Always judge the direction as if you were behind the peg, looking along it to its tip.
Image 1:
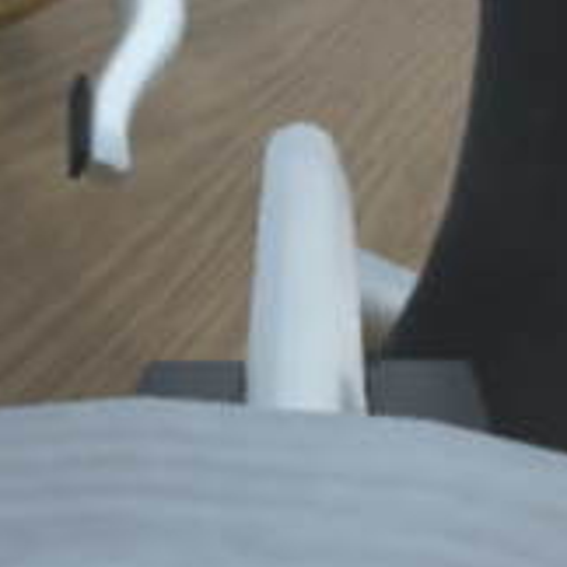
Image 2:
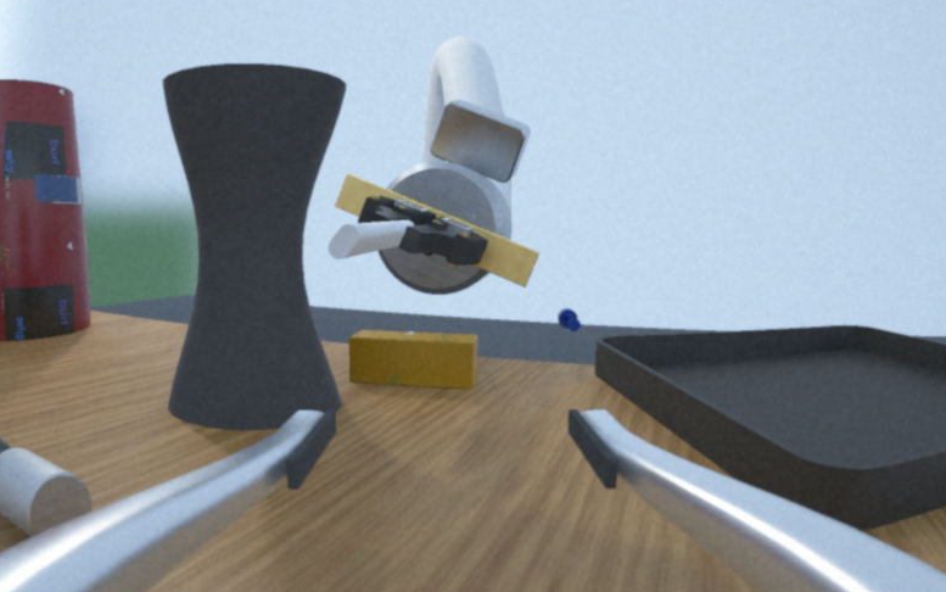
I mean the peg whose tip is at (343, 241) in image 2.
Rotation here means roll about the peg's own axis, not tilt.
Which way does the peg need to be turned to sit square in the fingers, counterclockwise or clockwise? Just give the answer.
clockwise
